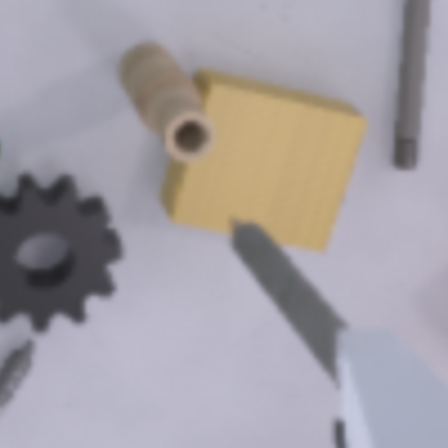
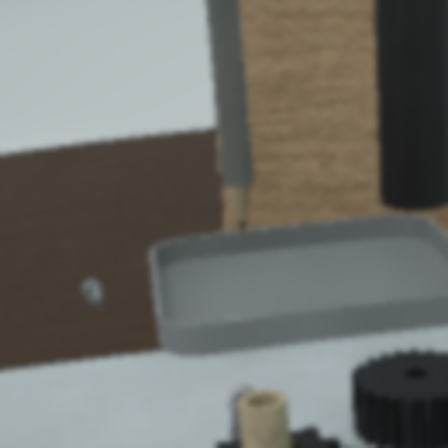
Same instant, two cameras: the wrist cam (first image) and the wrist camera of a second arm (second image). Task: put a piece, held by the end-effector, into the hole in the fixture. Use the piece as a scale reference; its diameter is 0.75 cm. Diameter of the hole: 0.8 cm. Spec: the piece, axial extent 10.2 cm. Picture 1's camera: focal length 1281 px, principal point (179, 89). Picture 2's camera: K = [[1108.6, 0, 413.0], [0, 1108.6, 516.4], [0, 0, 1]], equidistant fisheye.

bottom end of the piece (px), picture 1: (231, 219)
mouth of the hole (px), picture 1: (190, 137)
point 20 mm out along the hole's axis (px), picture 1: (209, 165)
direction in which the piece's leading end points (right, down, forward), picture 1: [-0.24, -0.24, 0.94]
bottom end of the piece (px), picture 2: (243, 230)
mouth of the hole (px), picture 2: (262, 399)
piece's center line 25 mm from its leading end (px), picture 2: (233, 130)
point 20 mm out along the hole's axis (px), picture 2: (255, 326)
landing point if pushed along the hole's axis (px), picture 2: (257, 395)
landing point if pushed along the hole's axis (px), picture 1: (188, 150)

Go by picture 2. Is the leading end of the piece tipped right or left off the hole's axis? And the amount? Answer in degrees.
1° right

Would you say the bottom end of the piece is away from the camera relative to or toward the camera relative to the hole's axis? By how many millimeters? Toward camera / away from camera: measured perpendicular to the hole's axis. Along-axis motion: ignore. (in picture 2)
3.0 mm away

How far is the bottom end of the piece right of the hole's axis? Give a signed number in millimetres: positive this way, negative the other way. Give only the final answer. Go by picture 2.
-1.1
